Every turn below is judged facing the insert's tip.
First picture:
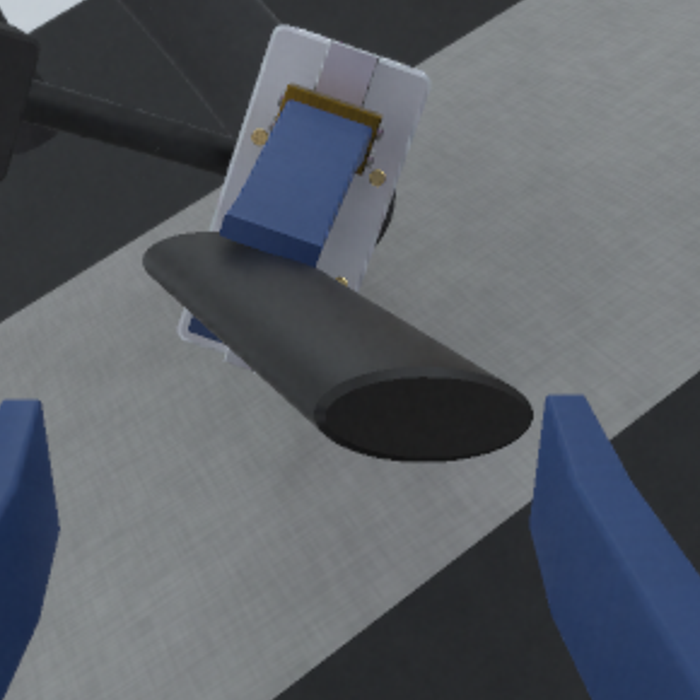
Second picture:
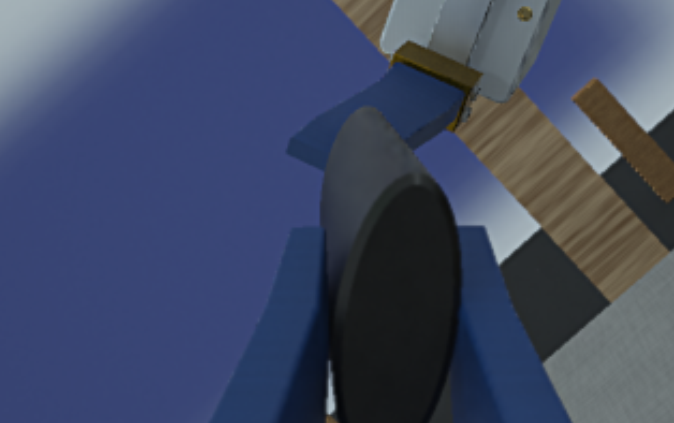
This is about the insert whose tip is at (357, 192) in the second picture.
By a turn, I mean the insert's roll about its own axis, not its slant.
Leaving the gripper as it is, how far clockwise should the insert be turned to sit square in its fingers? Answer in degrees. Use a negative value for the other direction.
9
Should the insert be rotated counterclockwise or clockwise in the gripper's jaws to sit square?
clockwise
